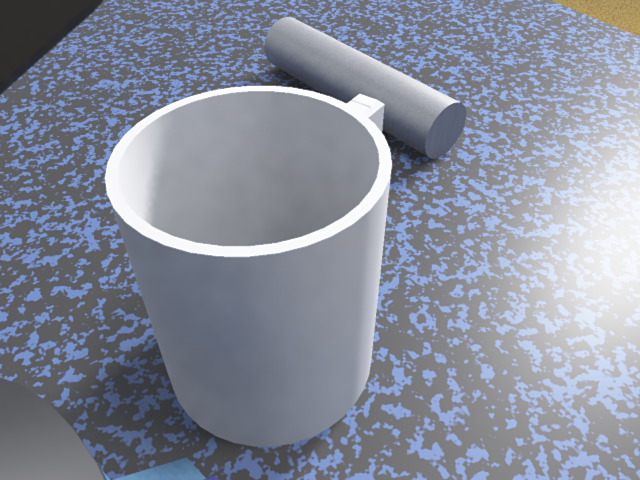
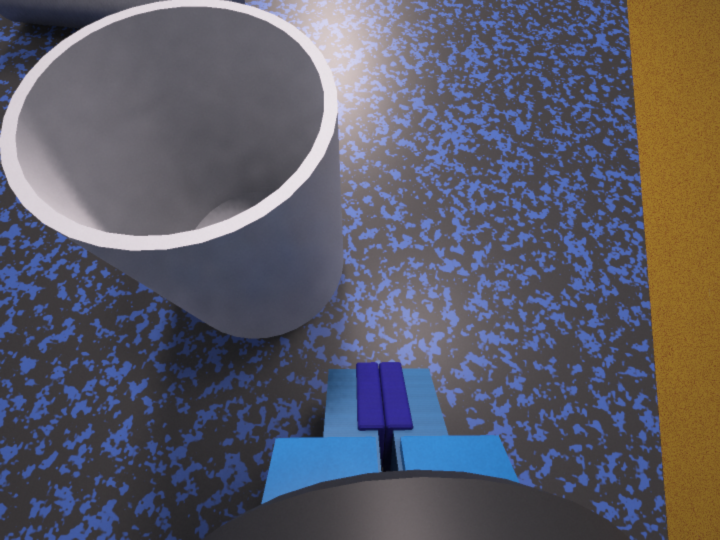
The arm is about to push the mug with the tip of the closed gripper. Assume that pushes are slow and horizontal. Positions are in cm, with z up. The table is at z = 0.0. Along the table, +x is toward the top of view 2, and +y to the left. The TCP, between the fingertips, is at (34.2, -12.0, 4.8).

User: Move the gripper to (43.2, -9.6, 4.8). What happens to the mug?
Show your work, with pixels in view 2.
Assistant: The push goes from (377, 384) to (317, 161).
In view 2, it goes mostly up.
The center of mass is at (239, 203). Projected to the push's height, it's at (235, 197).
The push's line passes right of the center of mass.
Pushing up, right of the center of mass, turns it counterclockwise.
Answer: It slides, and turns counterclockwise by about 35° (seen from above).

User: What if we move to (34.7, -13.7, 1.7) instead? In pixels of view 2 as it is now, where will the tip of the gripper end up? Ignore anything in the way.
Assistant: (412, 375)

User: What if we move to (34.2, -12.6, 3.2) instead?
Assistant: (391, 387)

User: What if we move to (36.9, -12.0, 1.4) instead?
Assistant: (371, 327)

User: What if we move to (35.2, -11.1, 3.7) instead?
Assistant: (350, 358)
